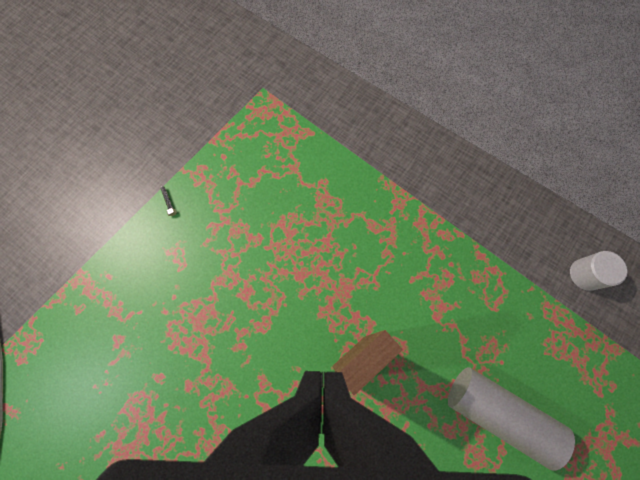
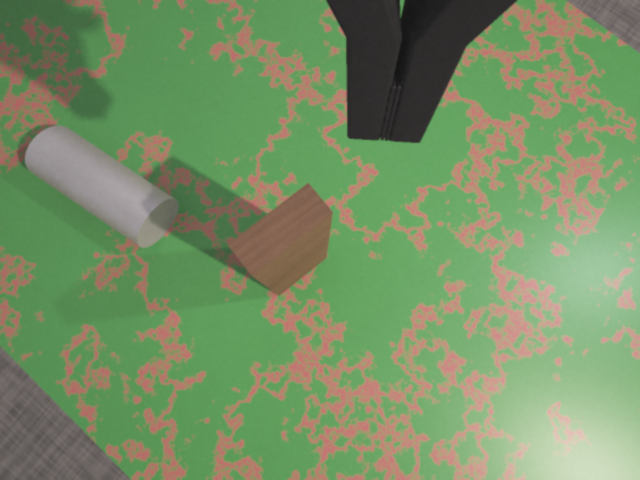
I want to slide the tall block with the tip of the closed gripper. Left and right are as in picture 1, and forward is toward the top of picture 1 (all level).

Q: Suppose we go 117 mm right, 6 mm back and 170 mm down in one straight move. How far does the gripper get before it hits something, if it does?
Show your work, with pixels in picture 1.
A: Path of the gripper's tip: (322, 393) to (468, 377)
Height above the table: 200 mm to 30 mm
After 197 mm, a finger hits the steel rod at (467, 388).
Answer: About 197 mm
